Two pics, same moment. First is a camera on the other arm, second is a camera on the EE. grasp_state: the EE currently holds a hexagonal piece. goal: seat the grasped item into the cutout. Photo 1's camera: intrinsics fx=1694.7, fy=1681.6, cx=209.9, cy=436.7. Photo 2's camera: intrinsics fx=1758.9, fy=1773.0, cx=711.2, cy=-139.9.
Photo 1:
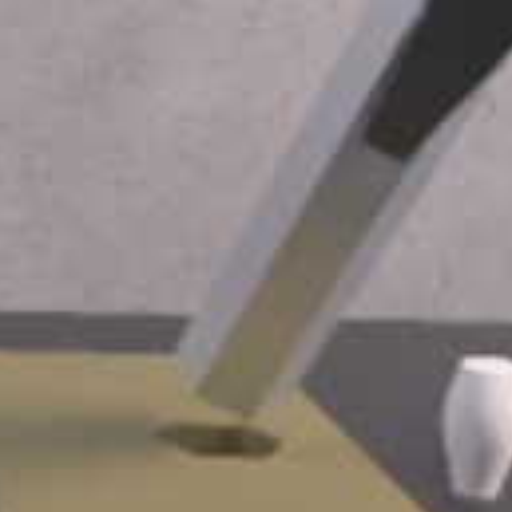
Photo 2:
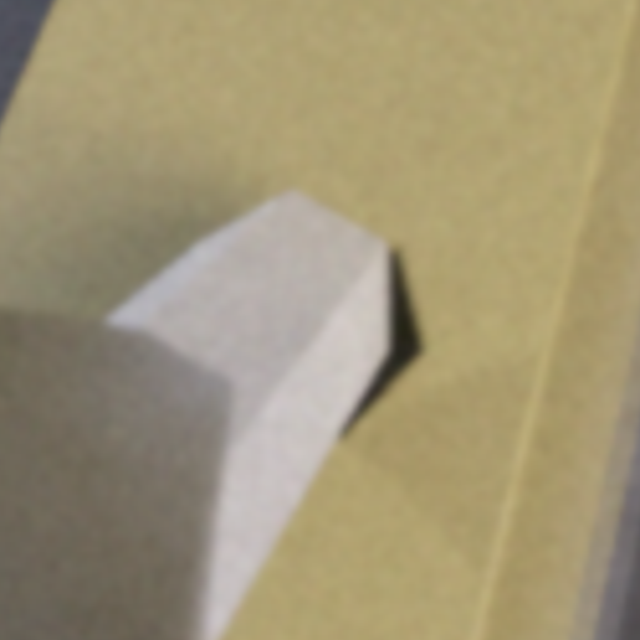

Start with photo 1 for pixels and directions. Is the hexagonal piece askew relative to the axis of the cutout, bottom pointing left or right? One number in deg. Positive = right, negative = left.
-19
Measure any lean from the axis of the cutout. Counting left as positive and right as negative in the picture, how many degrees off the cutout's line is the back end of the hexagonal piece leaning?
-19°
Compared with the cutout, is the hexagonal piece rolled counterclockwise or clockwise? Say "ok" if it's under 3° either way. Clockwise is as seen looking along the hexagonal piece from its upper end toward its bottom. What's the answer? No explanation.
clockwise
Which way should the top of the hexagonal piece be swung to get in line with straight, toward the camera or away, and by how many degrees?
Away from the camera, 28°
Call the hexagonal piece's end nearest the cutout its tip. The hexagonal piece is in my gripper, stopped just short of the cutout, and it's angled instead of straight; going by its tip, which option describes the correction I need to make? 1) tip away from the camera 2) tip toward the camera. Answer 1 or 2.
2
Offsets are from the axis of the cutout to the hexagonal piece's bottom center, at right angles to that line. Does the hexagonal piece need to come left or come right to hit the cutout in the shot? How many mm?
Left, 1 mm
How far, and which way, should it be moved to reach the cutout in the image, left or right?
1 mm left
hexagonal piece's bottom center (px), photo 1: [231, 374]
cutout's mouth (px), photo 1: [220, 438]
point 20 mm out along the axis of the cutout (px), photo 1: [230, 332]
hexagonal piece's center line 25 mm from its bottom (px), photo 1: [289, 278]
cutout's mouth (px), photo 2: [318, 329]
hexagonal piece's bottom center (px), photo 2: [292, 297]
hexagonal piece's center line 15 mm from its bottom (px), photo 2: [257, 338]
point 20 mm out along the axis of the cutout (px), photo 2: [263, 267]
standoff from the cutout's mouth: 12 mm
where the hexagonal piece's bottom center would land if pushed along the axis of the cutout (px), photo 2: [324, 334]
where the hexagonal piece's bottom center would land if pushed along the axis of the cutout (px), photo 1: [225, 438]
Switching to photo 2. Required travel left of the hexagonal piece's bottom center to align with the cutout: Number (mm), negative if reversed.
1
